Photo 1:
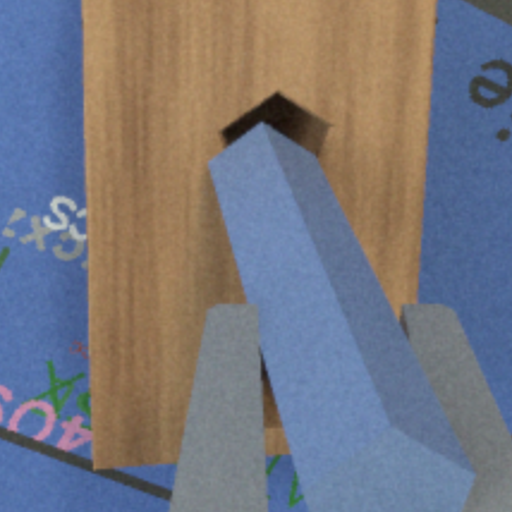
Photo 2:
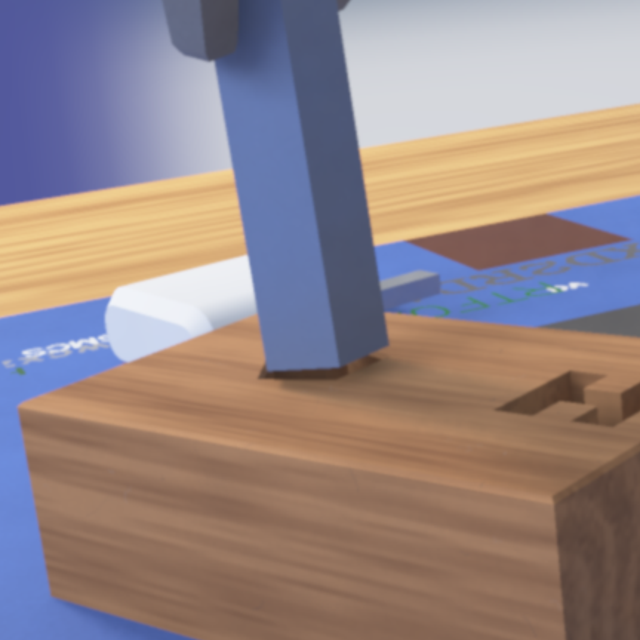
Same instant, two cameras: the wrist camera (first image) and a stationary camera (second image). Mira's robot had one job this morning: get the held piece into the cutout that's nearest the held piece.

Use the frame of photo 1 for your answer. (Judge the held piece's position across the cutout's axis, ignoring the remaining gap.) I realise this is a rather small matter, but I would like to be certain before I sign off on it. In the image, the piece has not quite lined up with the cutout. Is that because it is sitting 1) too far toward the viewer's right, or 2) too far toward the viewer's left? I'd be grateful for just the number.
2
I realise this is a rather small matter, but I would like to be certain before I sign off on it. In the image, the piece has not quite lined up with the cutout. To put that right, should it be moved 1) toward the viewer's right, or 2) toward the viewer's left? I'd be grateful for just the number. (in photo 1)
1
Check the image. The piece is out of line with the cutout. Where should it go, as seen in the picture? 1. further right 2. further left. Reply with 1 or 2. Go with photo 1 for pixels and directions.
1
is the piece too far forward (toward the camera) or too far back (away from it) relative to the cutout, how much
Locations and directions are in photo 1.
too far back, 2.3 mm
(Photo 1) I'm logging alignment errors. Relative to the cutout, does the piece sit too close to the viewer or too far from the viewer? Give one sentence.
It sits too far from the viewer.
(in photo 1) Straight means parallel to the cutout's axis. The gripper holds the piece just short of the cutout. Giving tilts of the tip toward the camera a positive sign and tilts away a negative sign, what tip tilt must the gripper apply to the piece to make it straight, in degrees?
+2.8°
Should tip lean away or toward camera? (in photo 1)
toward
